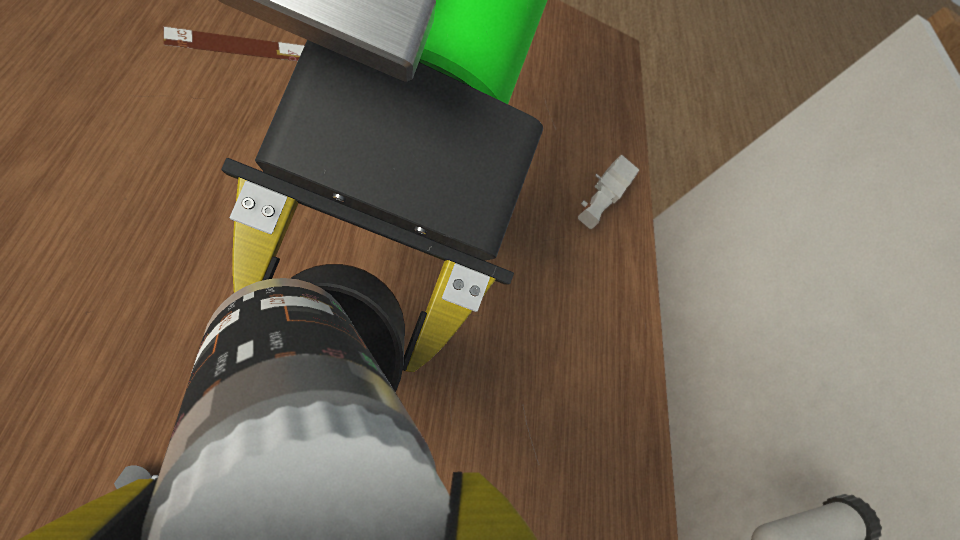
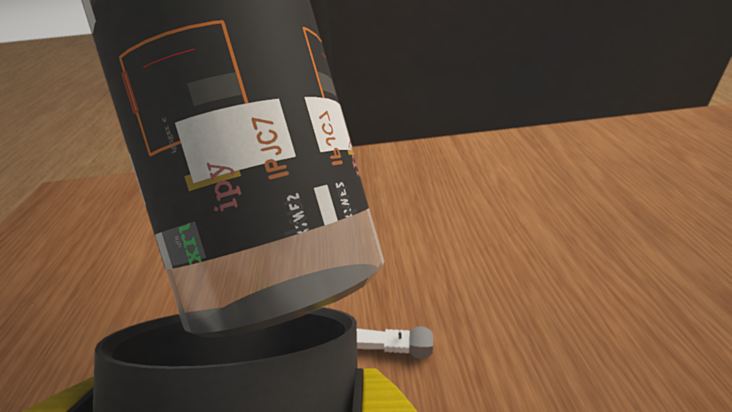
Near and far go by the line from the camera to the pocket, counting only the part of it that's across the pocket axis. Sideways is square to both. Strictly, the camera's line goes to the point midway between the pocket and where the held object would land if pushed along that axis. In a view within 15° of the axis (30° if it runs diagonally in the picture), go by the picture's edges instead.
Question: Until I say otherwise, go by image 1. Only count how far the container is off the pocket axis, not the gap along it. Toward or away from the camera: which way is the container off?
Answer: Toward the camera

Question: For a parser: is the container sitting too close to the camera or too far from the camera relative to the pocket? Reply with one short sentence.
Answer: It is too close to the camera.

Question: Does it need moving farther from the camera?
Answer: Yes.

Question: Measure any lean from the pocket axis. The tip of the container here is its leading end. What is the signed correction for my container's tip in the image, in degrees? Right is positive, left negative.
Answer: 13°

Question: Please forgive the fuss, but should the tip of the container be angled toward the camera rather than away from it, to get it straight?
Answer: Yes

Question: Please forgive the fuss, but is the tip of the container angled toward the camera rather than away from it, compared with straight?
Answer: No

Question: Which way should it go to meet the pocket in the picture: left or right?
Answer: Right
